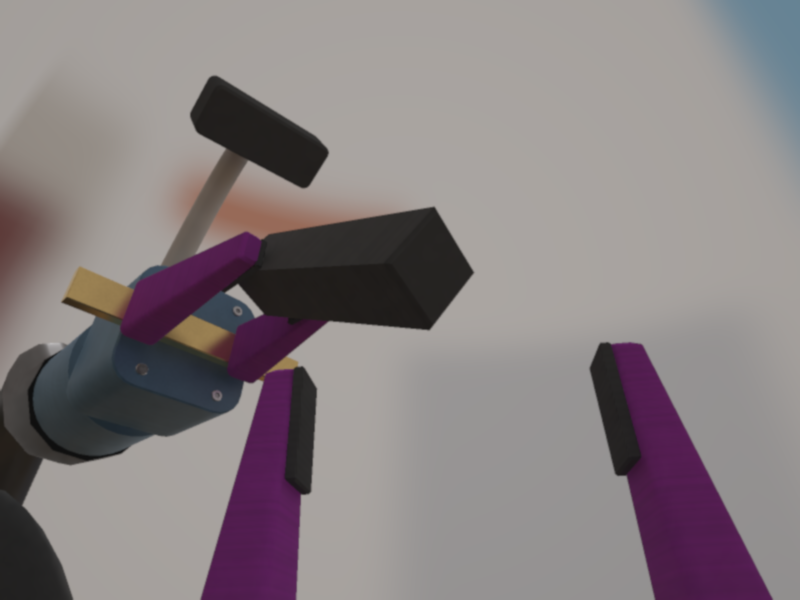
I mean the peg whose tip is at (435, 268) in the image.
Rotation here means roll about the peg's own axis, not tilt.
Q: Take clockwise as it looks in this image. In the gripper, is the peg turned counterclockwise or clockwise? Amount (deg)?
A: 22 degrees clockwise
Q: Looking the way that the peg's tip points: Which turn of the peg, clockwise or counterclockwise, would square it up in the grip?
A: Clockwise
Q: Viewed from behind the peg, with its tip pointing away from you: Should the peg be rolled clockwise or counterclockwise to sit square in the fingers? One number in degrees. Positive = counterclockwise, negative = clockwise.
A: -22
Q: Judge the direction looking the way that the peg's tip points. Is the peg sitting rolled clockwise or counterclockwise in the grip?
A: Counterclockwise
